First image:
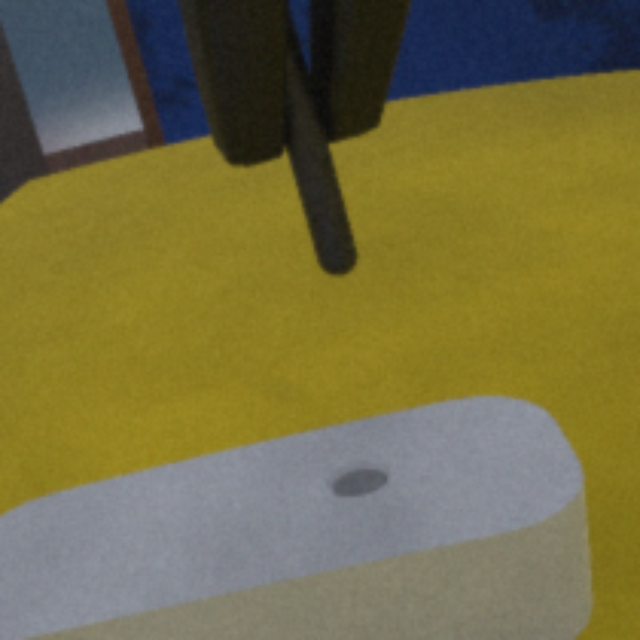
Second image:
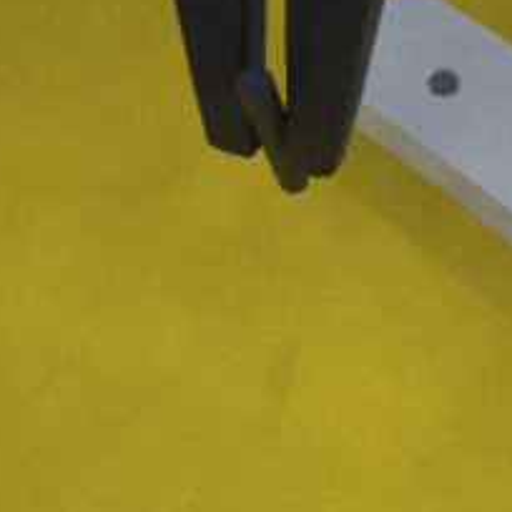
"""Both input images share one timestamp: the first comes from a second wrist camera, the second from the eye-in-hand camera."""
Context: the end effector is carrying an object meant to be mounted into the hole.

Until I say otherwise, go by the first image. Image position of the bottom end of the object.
x=342, y=274
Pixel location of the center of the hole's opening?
x=358, y=478
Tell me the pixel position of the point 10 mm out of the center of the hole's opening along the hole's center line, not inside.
x=337, y=387
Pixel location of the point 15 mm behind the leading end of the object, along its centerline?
x=310, y=158
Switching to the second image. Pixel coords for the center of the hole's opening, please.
x=442, y=81
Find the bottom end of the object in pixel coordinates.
x=295, y=184
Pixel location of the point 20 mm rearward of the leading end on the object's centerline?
x=275, y=135
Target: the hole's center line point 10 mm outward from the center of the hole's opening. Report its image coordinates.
x=442, y=53
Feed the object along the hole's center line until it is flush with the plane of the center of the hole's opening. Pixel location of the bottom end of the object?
x=304, y=204
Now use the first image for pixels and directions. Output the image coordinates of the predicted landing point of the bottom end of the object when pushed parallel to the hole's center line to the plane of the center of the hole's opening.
x=357, y=342
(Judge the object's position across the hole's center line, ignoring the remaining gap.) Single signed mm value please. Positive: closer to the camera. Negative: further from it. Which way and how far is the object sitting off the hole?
-33.7
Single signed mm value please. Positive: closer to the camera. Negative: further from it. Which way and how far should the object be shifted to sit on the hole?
33.7
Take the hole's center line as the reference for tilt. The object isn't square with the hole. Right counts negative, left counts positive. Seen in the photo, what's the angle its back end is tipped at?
2°
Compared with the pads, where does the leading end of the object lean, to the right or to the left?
right
